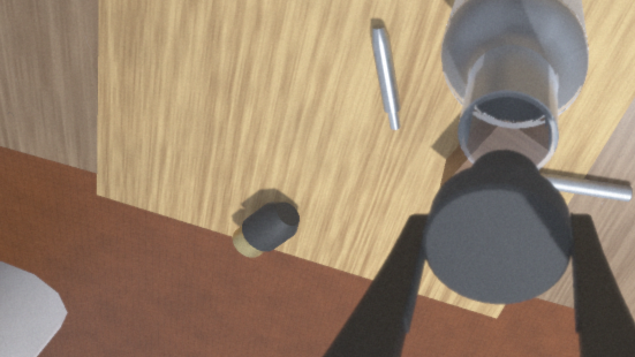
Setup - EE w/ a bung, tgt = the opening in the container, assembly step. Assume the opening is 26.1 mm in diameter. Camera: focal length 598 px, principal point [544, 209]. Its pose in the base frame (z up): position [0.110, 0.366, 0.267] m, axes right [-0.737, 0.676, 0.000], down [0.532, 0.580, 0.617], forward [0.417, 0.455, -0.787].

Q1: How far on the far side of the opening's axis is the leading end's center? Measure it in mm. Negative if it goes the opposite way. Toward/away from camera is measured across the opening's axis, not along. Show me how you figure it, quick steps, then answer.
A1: Leading end at [504, 182], opening at [508, 136]
Gap along the axis ≈ 14.4 mm
Pushed straight in, it lands at [507, 154]
Its miss has a component of 17.5 px away from the camera
Scale that way ≈ 2.86 px/mm
Offset = 17.5 / 2.86 = 6.1 mm
=> +6.1
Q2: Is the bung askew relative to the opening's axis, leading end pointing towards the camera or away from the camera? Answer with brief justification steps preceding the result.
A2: If it were straight, the bung would be seen about 36° from end-on
It's seen about 30° from end-on
Its rear end leans 36 - 30 = 6° towards the camera, so its leading end points away from the camera
=> Away
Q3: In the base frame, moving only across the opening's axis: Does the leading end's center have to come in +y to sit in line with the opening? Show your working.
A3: Move right ≈ -0.1 mm, along [-0.65, 0.76, 0.00]
Move away from the camera ≈ -6.1 mm, along [0.76, 0.65, 0.00]
y: -0.1 × 0.76 + -6.1 × 0.65 = -4.0 mm
=> No
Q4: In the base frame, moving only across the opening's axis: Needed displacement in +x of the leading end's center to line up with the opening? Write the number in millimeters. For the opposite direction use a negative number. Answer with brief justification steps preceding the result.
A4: Move right ≈ -0.1 mm, along [-0.65, 0.76, 0.00]
Move away from the camera ≈ -6.1 mm, along [0.76, 0.65, 0.00]
x: -0.1 × -0.65 + -6.1 × 0.76 = -4.6 mm
=> -4.6
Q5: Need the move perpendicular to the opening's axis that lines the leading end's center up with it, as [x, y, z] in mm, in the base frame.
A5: [-4.5, -4.1, 0.0]
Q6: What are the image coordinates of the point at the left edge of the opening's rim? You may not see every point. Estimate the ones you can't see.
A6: [463, 132]
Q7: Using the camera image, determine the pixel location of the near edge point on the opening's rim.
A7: [511, 97]
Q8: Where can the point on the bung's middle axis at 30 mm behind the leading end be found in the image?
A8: [497, 245]
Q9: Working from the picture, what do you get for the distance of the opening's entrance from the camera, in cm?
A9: 17.7 cm
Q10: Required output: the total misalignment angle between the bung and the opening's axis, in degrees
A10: 5 degrees
